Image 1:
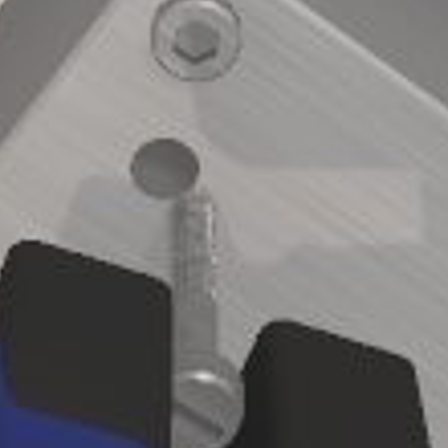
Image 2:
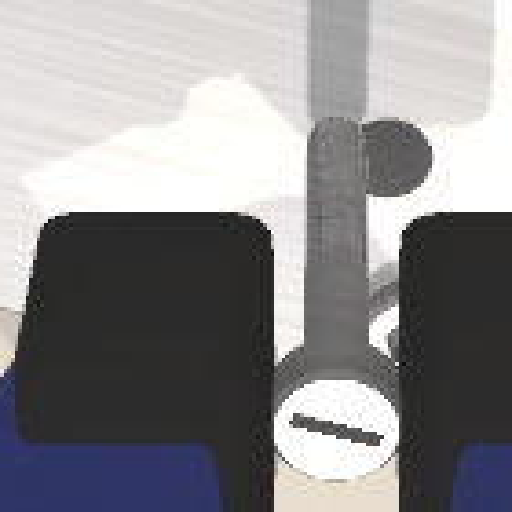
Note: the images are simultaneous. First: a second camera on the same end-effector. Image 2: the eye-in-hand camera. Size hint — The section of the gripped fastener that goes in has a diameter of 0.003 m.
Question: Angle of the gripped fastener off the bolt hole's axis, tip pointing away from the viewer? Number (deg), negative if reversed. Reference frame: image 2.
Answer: 0
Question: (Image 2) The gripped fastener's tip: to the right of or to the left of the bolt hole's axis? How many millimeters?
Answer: Left, 2.5 mm
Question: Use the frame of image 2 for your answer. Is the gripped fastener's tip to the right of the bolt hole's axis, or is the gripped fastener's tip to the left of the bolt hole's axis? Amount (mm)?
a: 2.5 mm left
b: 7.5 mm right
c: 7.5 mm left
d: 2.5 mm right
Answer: a
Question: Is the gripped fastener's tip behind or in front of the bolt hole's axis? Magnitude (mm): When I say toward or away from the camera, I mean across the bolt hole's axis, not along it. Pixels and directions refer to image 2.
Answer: In front, 1.7 mm
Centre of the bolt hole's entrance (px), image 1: (164, 169)
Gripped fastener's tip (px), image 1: (192, 208)
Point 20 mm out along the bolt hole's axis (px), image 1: (161, 330)
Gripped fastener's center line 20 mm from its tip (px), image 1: (193, 377)
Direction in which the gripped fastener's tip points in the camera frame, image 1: [0.00, -0.58, 0.81]
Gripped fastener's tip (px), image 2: (336, 141)
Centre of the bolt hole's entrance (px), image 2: (386, 159)
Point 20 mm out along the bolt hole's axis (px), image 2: (395, 390)
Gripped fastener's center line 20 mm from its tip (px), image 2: (336, 375)
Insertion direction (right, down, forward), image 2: [0.00, -0.58, 0.82]
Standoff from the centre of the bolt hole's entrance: 1.1 mm
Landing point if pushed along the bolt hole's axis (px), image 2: (336, 130)
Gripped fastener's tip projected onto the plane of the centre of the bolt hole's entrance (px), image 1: (192, 200)
